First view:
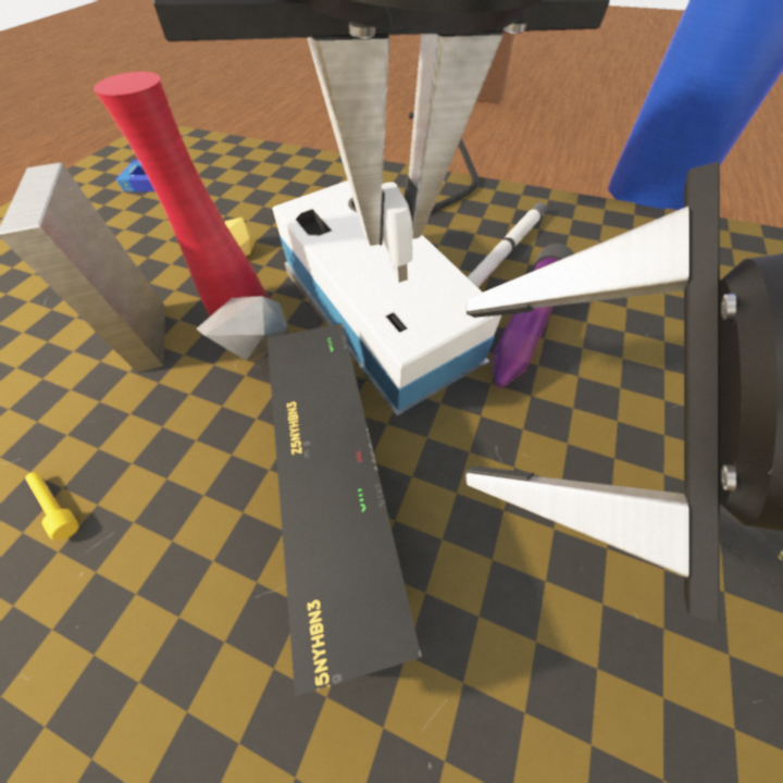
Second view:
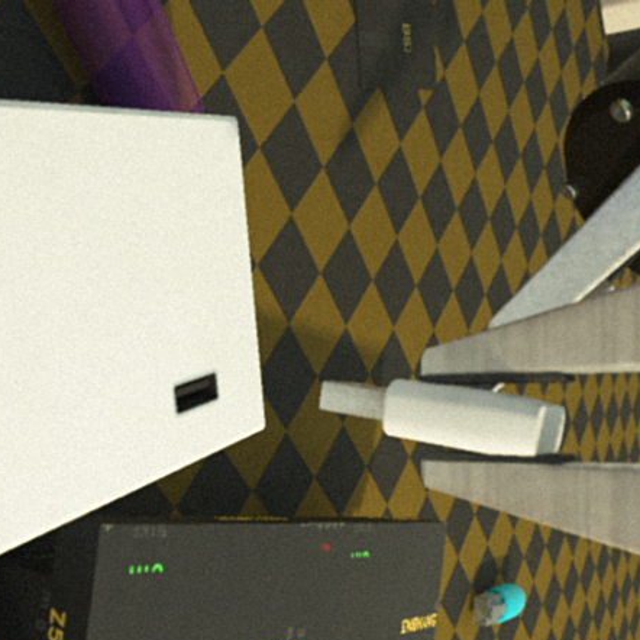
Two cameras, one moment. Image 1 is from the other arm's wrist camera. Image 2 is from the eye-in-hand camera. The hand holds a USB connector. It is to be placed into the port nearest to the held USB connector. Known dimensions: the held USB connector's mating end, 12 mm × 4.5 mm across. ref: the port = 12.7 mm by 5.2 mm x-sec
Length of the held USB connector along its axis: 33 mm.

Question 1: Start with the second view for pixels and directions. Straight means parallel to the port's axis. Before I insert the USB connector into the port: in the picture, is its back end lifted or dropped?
Dropped
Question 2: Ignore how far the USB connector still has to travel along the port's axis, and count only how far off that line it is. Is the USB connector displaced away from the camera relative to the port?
No
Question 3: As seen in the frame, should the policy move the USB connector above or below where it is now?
Below
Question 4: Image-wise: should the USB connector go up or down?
Down
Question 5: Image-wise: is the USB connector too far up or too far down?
Too far up
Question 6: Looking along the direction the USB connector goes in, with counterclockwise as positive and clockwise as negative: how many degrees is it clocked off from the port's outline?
-14°
